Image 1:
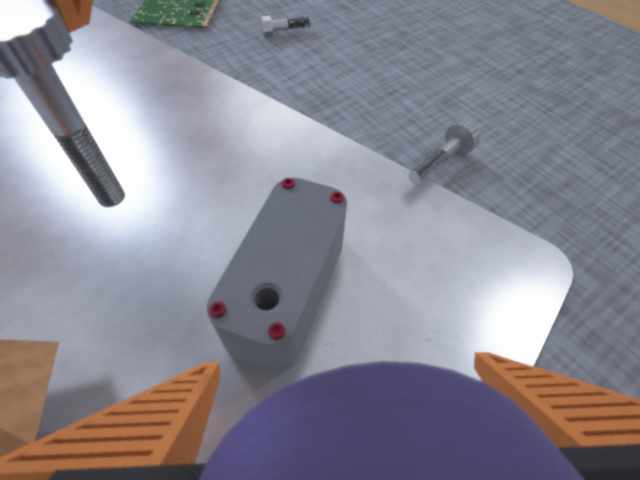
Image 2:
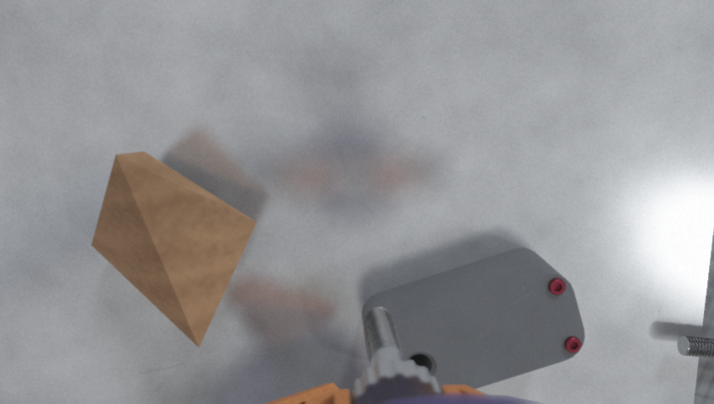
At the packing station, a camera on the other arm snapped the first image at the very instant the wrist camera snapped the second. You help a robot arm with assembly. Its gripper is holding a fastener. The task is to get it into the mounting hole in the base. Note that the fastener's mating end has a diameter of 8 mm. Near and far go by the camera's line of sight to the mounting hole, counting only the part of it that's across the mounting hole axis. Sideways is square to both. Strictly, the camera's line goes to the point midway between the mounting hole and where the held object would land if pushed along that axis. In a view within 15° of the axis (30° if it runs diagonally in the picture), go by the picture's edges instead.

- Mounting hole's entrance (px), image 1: [266, 297]
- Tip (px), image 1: [112, 198]
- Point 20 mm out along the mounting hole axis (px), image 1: [260, 269]
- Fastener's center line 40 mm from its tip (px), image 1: [30, 67]
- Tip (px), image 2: [378, 320]
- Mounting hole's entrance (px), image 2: [419, 368]
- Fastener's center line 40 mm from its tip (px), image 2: [393, 393]
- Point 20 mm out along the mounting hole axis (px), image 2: [428, 396]
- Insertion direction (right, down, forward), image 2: [-0.03, -0.20, 0.98]
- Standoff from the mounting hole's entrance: 44.8 mm
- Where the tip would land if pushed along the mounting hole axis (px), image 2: [369, 269]
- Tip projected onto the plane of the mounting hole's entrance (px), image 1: [161, 276]

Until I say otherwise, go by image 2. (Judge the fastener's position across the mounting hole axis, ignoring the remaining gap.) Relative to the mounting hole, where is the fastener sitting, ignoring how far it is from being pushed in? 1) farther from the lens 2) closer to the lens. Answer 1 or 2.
2

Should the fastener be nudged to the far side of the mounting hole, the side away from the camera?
Yes

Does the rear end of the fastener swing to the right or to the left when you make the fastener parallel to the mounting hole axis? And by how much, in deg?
0°

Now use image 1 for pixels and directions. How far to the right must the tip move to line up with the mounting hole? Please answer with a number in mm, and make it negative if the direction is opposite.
31.3

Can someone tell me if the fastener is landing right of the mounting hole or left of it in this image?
It's landing left of it.
